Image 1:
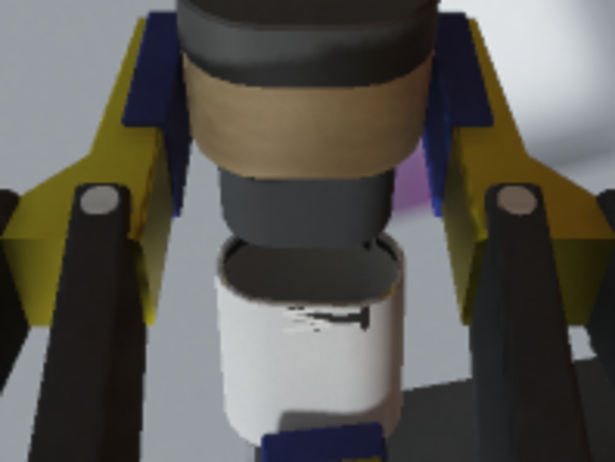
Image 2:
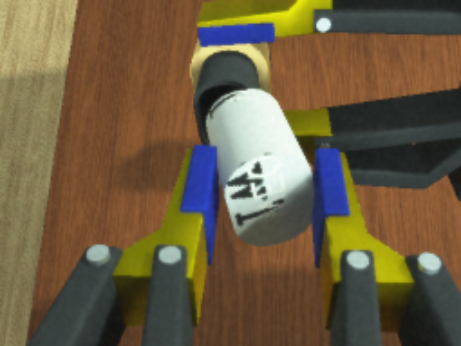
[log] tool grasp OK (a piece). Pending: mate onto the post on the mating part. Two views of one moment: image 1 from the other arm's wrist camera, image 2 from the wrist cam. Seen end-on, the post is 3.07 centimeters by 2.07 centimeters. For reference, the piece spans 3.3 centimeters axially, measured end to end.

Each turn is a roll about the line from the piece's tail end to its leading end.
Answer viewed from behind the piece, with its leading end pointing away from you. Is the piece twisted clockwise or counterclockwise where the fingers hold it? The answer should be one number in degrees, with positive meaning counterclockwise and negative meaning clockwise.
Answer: 10

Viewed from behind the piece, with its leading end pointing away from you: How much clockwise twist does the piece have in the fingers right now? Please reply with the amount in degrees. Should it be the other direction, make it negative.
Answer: -10

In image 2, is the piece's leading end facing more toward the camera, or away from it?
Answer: away

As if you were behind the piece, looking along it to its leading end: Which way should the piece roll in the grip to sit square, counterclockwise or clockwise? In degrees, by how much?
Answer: 10° clockwise
